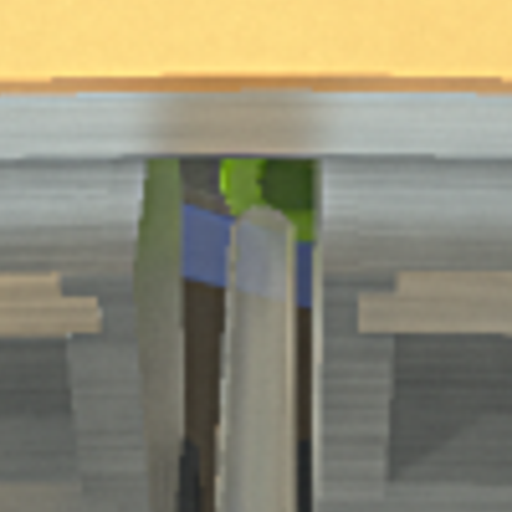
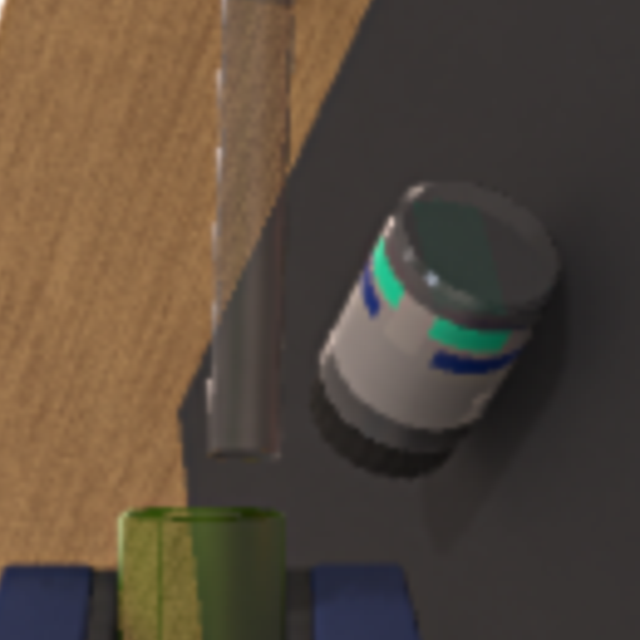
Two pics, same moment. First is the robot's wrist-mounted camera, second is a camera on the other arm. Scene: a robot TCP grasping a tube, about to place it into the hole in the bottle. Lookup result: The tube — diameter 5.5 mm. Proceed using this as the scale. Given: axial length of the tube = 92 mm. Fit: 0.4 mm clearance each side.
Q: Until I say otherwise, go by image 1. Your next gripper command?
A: Swing the tube's tail end 2° to the left, pivoting on its tip. Shift the tube 2.2 mm to the right and 3.6 mm toward the viewer. Then slide it straight in.
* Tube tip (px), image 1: [262, 235]
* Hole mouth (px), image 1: [294, 180]
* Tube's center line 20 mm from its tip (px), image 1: [258, 359]
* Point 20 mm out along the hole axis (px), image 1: [283, 290]
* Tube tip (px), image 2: [244, 455]
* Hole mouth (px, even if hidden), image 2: [202, 513]
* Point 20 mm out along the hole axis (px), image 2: [203, 255]
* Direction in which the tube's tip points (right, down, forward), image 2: [-0.03, 0.99, -0.15]
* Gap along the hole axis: 4.1 mm
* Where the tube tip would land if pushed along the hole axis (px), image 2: [244, 510]
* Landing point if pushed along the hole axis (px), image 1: [265, 214]

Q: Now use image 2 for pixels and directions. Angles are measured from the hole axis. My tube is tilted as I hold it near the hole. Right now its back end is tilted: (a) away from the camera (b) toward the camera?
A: a

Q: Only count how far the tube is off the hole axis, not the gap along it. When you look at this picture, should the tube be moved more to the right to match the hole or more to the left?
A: left

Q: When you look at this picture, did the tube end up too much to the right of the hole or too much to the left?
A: right

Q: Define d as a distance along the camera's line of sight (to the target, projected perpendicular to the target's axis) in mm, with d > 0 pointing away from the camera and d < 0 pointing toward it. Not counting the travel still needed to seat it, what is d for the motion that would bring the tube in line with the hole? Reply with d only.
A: 2.8

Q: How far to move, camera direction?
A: 2.8 mm away from the camera.
